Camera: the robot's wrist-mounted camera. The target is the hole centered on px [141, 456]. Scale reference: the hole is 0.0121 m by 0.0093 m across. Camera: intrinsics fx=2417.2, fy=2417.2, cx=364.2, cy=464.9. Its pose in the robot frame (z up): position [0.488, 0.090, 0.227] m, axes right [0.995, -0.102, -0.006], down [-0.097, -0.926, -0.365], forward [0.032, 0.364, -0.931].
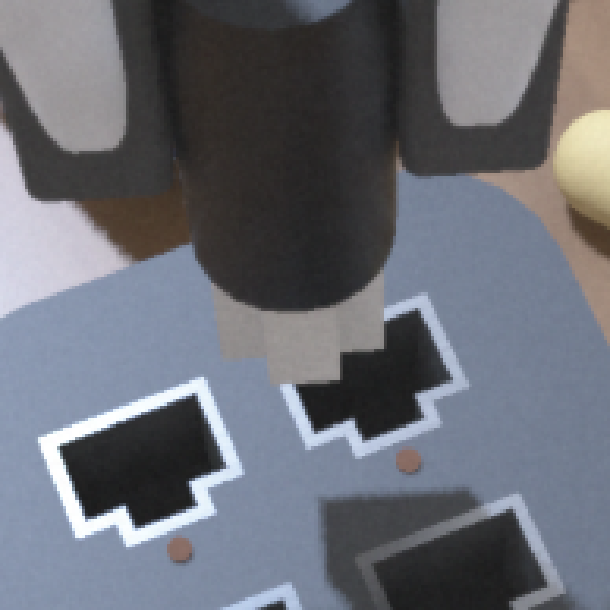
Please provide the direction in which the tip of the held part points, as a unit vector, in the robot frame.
[0.00, -0.01, -1.00]
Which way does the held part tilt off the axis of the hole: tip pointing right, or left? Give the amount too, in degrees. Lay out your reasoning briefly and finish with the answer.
Tip at x=300, y=314
30 mm back along its center line: x=283, y=100
If it were straight, that would be at x=285, y=105
The difference has a component of 1.1 px left
At about 16.48 px/mm, that's 1.1 / 16.48 = 0.1 mm
Its upper end leans asin(0.1 / 30) = 0° that way
Final answer: 0°
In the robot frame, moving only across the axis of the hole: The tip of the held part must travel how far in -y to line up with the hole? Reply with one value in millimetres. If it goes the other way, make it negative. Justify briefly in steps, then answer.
Move right ≈ -13.6 mm, along [1.00, 0.06, 0.00]
Move away from the camera ≈ -0.7 mm, along [-0.06, 1.00, 0.00]
y: -13.6 × 0.06 + -0.7 × 1.0 = -1.5 mm
Final answer: +1.5
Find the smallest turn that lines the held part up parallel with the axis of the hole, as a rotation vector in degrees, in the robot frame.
[1, 0, 0]
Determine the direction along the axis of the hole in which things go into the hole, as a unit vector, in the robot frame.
[0.00, 0.00, -1.00]
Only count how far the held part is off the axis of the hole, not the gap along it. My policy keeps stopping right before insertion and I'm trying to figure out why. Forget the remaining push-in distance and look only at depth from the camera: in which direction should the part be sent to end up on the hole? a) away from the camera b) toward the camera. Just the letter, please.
b
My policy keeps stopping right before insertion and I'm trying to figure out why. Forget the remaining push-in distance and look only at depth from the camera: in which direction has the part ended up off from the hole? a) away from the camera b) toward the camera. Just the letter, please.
a
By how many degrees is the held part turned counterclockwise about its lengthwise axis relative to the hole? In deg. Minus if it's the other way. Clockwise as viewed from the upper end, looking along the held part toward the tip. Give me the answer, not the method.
-18
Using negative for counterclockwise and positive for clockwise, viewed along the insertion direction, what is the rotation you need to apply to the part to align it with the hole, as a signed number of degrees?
-18°
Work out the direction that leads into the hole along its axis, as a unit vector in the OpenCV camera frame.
[0.01, 0.37, 0.93]
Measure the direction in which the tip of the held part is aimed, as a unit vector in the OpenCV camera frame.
[0.01, 0.38, 0.93]
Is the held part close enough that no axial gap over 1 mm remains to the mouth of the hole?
No
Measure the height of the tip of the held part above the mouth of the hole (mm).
20.3
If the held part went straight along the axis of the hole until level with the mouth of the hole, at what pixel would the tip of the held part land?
x=308, y=422
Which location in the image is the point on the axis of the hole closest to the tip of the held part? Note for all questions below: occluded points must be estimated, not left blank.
x=115, y=352
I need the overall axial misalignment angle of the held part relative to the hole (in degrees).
1
